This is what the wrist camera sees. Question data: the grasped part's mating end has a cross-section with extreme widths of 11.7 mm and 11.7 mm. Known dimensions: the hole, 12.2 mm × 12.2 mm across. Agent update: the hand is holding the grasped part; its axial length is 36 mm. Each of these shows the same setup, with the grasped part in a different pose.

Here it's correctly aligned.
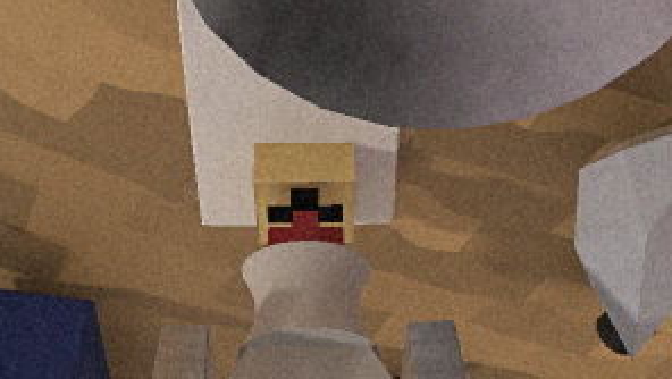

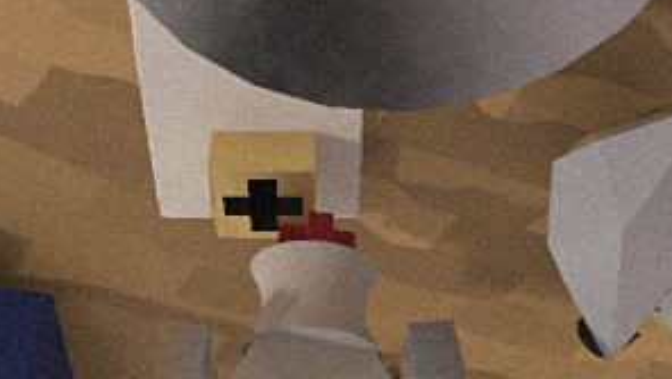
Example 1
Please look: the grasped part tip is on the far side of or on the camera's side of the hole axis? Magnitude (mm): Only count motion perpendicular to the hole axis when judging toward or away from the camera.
Far side, 6.3 mm

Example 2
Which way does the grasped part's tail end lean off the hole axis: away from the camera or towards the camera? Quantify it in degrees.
0°

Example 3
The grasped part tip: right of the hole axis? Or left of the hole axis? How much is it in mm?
Right, 8.1 mm

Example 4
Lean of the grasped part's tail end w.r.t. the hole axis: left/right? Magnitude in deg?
Left, 3°
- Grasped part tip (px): (316, 235)
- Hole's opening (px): (263, 206)

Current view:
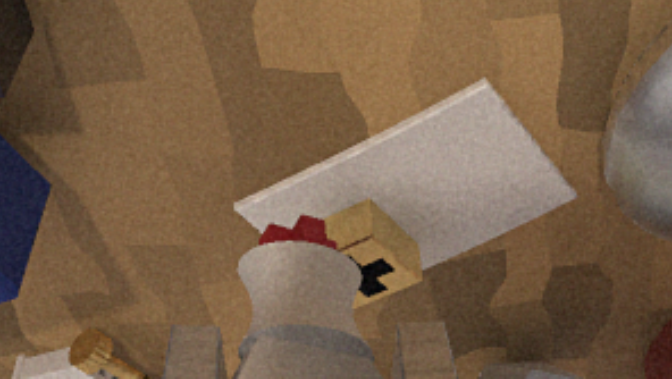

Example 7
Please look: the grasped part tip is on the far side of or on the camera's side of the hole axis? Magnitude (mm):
Camera's side, 12.9 mm

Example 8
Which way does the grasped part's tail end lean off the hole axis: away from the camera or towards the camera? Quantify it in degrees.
Towards, 3°

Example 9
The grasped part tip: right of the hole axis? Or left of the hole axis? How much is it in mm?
Left, 9.8 mm

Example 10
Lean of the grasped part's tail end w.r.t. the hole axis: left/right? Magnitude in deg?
Right, 4°
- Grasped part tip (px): (297, 239)
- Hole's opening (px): (358, 277)

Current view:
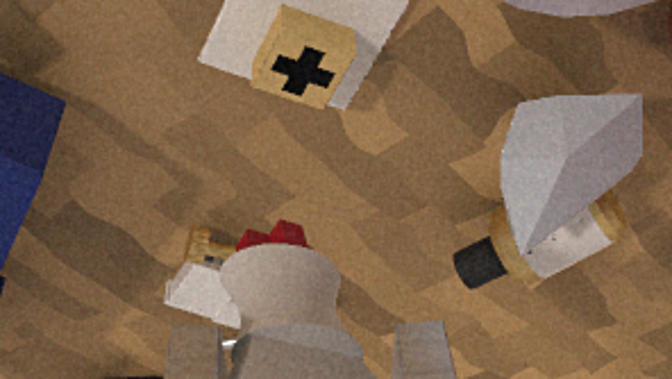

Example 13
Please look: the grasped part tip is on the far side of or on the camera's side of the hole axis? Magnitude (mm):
Far side, 1.3 mm

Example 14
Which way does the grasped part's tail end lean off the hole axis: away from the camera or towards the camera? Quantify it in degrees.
Towards, 5°

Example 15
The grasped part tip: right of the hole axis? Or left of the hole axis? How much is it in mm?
Left, 5.2 mm

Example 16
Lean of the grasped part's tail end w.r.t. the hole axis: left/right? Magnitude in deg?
Right, 9°
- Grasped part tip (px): (273, 245)
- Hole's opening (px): (303, 71)

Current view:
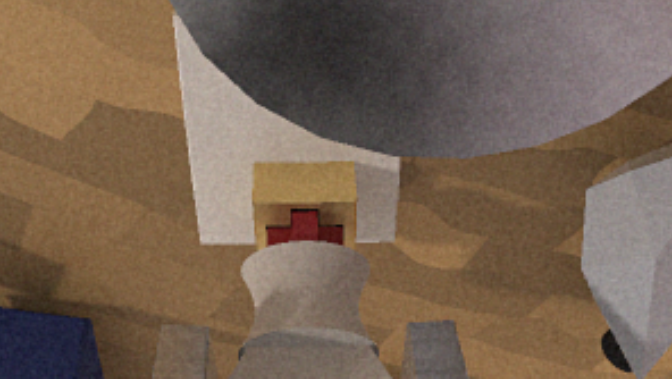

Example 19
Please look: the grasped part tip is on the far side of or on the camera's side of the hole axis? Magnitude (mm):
Camera's side, 0.1 mm

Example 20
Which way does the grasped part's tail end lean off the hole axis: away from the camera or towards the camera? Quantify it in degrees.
0°

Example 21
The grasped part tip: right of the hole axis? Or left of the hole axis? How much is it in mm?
Left, 0.1 mm

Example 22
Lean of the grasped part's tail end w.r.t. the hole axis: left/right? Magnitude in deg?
0°
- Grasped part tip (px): (304, 235)
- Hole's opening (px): (305, 234)
